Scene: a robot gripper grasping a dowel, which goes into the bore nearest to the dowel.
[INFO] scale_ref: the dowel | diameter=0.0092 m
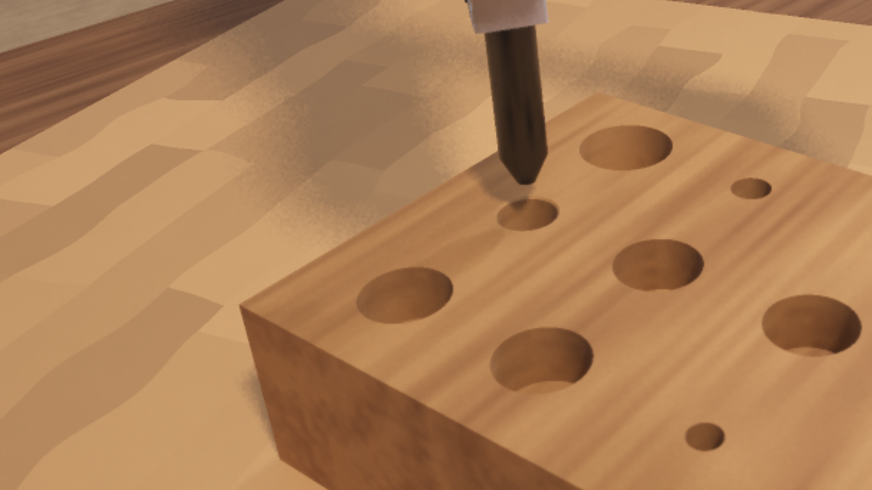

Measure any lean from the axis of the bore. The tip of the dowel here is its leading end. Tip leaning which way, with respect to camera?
Toward the camera.
